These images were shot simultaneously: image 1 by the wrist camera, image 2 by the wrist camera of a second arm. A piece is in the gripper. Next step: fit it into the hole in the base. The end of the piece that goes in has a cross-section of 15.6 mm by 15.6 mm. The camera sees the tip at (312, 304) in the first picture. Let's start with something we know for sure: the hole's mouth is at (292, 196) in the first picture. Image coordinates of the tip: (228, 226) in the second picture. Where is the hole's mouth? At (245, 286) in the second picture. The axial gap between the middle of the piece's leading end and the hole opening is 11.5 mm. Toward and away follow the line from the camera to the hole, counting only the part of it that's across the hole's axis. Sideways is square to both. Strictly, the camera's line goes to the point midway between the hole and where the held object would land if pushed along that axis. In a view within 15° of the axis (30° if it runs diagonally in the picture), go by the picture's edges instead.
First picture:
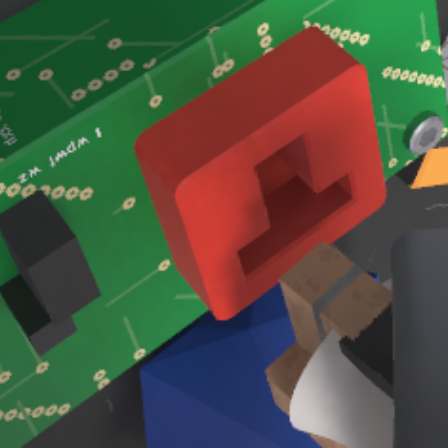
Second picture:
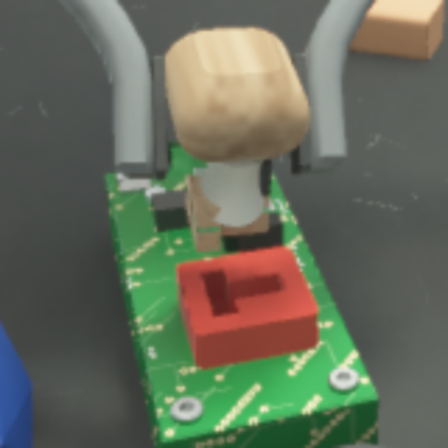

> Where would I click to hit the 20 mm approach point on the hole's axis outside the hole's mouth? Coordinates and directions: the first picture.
(405, 313)
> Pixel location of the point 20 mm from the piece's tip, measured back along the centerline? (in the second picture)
(232, 146)
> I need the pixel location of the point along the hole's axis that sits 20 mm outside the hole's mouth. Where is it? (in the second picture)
(241, 204)
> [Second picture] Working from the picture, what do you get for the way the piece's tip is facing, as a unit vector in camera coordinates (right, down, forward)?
[-0.10, 0.84, 0.53]
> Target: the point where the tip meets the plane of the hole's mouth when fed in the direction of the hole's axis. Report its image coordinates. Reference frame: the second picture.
(230, 272)
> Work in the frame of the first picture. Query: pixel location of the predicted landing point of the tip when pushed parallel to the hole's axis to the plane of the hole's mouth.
(251, 237)
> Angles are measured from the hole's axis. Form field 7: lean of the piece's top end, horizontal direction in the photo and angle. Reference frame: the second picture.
Right, 5°
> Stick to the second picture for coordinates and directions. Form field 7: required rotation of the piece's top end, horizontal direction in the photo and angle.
Left, 5°
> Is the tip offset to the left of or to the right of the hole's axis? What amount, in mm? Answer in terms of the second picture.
Left, 2.9 mm
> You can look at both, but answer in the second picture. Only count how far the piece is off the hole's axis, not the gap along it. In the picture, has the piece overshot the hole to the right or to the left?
It has overshot to the left.
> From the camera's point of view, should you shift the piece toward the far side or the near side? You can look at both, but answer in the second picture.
The near side
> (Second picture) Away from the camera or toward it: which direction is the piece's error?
Away from the camera.
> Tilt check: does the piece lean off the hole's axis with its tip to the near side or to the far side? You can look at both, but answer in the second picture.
Far side
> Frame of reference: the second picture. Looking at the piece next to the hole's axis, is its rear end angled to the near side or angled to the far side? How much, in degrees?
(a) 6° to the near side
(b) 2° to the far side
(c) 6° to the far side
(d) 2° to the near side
a
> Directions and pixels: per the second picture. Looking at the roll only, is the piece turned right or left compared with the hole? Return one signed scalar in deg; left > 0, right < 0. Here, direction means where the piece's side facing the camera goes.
1
